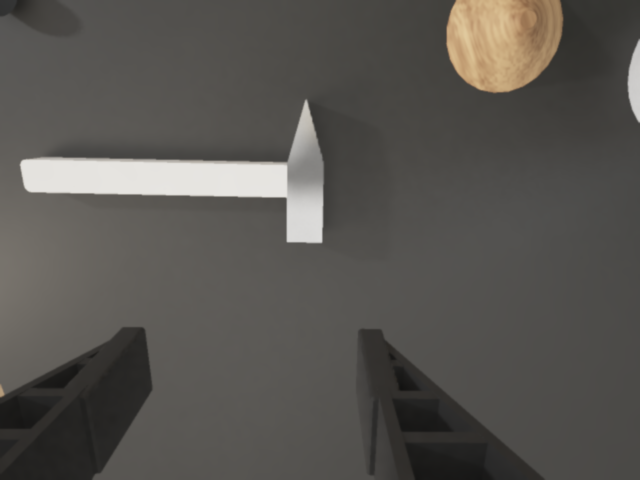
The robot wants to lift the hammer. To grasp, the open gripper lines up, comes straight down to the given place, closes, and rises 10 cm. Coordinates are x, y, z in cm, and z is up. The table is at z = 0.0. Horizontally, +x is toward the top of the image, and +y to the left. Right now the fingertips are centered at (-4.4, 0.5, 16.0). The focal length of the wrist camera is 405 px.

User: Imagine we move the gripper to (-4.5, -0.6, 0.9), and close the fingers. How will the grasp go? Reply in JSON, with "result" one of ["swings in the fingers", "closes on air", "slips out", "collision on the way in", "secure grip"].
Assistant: {"result": "secure grip"}
